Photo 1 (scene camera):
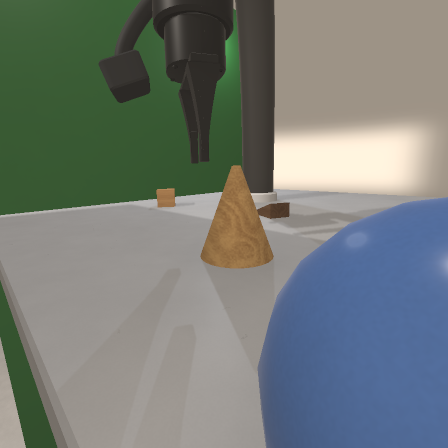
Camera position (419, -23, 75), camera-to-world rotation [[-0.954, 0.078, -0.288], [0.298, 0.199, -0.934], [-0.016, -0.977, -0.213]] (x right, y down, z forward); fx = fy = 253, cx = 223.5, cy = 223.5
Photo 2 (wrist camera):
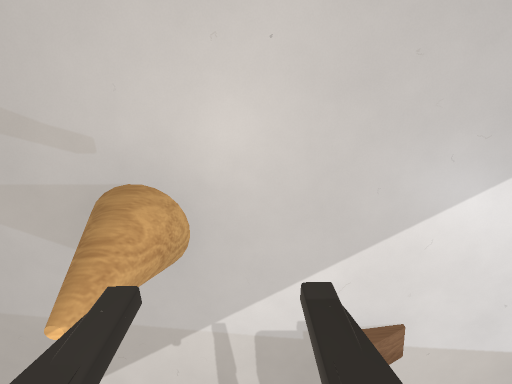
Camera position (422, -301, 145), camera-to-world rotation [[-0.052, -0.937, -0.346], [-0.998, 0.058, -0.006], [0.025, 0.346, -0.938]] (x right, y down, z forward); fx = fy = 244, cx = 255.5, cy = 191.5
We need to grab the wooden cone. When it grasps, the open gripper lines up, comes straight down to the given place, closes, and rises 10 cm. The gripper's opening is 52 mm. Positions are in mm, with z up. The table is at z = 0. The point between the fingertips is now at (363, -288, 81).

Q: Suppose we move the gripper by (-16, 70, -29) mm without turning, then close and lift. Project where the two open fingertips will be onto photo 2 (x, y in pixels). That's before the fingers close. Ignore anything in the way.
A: (23, 284) and (137, 281)

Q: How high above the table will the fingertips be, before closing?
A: 52 mm

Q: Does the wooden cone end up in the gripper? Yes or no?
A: Yes
